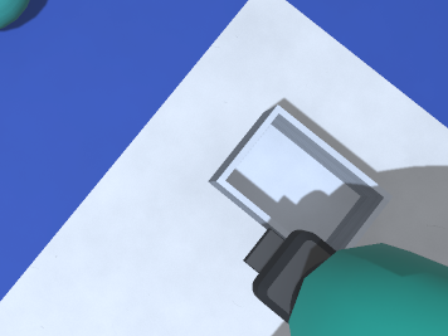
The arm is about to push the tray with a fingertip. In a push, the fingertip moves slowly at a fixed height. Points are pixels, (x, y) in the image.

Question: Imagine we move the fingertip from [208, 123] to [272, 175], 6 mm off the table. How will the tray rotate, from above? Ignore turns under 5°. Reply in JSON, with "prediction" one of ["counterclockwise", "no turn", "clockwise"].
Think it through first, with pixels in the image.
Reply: In the image, it goes mostly right.
The center of mass is at [294, 188]. Projected to the push's height, it's at [289, 188].
The push's line passes through the center of mass.
Pushing right, through the center of mass, slides it with almost no turn.
Answer: {"prediction": "no turn"}
